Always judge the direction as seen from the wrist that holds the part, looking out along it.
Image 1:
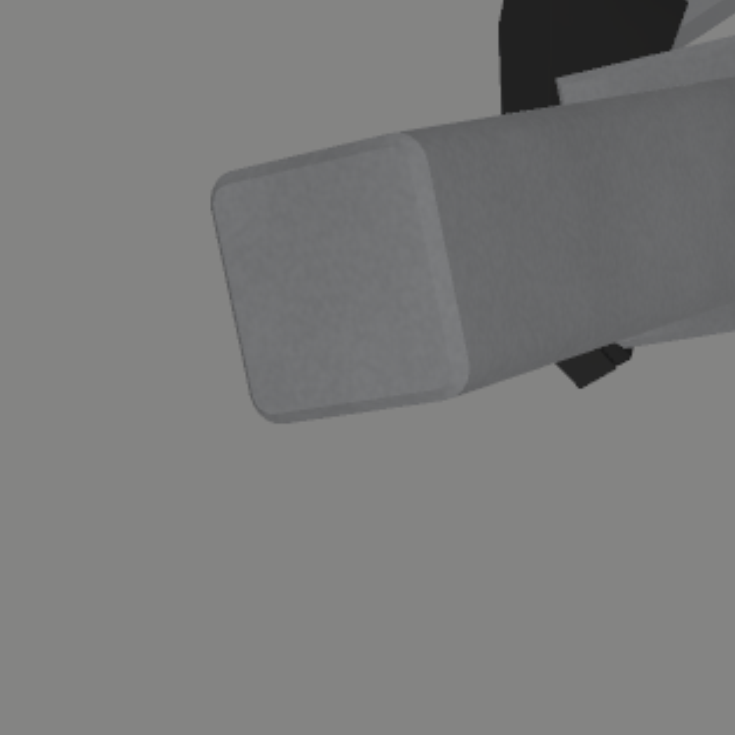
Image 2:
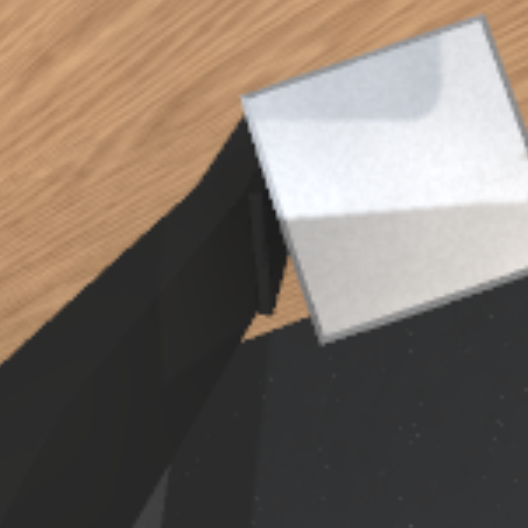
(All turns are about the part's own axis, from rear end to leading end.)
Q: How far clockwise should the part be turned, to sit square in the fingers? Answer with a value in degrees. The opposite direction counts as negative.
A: 18.9

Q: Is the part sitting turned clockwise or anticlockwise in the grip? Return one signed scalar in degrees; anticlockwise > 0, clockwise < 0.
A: 18.9
